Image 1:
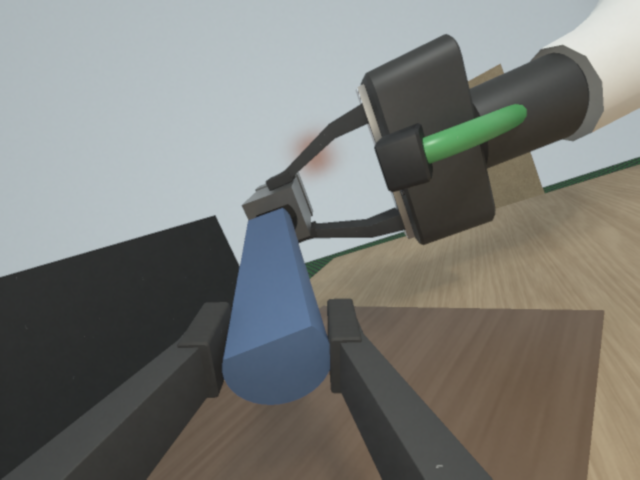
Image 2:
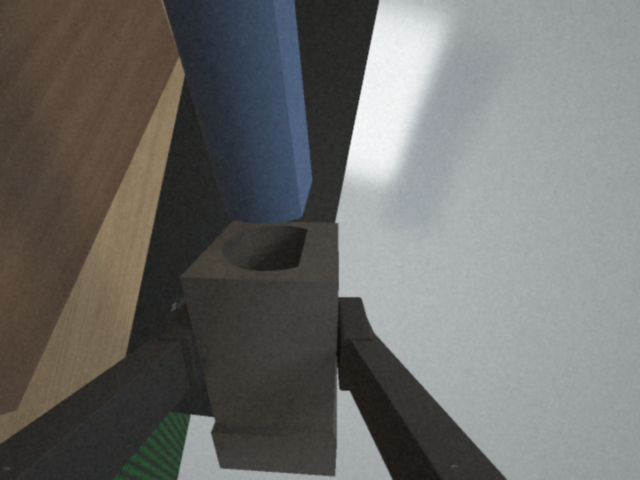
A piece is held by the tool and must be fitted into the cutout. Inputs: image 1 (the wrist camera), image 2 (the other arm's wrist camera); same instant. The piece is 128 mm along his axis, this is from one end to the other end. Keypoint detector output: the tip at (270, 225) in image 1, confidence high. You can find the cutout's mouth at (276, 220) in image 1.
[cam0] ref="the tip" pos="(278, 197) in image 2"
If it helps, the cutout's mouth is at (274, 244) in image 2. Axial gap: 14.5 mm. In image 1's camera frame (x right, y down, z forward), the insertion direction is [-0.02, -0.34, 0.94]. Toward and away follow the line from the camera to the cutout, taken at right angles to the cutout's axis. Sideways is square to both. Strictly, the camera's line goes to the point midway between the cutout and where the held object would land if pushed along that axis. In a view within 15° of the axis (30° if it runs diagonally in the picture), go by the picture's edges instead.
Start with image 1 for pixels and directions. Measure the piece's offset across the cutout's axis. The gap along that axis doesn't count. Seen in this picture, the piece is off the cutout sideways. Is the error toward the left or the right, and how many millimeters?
Toward the left, 2.7 mm

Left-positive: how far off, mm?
2.7 mm

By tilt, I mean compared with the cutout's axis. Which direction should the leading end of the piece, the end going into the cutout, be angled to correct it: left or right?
right

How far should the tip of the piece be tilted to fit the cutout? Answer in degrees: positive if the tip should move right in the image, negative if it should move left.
+9.0°

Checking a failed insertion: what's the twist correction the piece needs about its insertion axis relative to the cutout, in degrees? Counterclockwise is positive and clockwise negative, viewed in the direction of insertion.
1.8°

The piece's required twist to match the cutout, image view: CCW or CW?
CCW
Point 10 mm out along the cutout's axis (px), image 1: (274, 224)
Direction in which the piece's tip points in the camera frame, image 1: [-0.18, -0.36, 0.91]
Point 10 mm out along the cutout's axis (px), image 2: (272, 214)
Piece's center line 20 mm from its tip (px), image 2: (265, 126)
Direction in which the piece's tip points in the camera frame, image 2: [0.08, 0.83, 0.55]
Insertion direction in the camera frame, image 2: [-0.01, 0.91, 0.42]
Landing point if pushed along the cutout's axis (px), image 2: (280, 241)
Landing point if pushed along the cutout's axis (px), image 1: (273, 220)

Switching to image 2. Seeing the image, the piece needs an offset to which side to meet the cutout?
The left

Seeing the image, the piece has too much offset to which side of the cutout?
The right
